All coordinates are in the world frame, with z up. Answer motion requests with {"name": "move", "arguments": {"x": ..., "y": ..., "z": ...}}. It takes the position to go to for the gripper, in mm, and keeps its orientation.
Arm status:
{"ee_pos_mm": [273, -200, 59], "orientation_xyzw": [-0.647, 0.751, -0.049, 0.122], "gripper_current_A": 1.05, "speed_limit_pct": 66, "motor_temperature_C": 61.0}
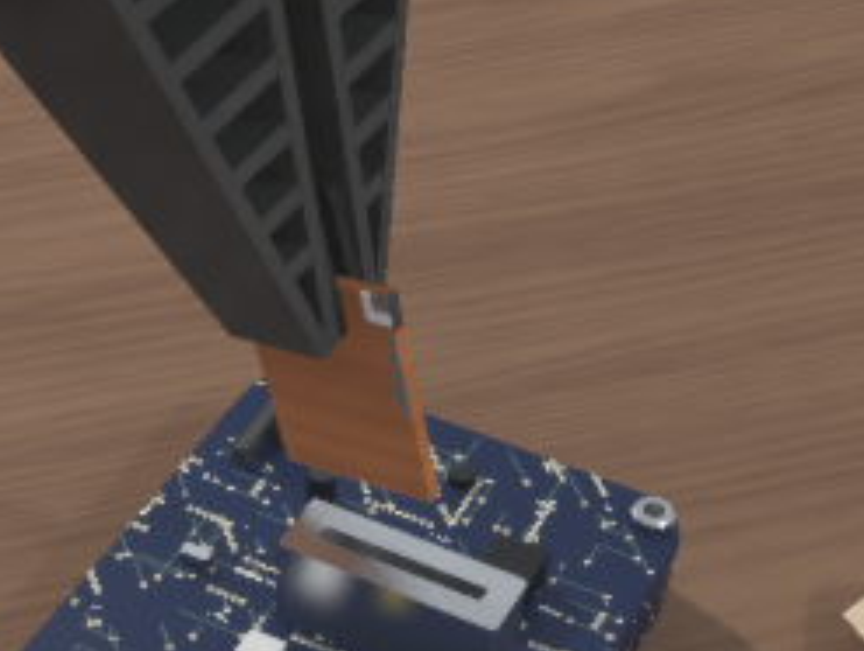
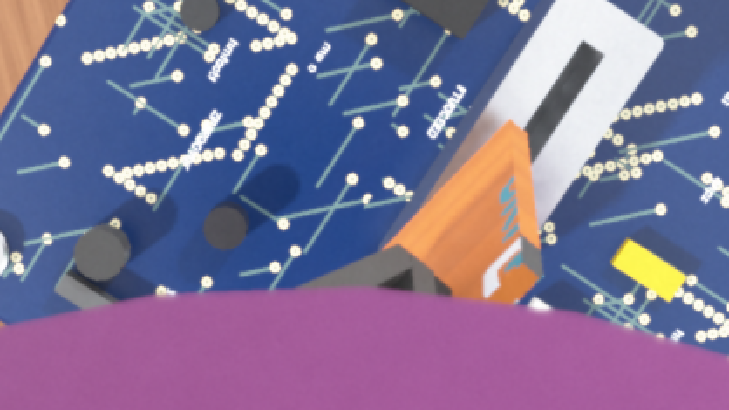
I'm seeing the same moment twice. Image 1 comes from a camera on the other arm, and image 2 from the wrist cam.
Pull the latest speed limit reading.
66%
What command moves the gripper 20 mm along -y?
{"name": "move", "arguments": {"x": 273, "y": -220, "z": 59}}
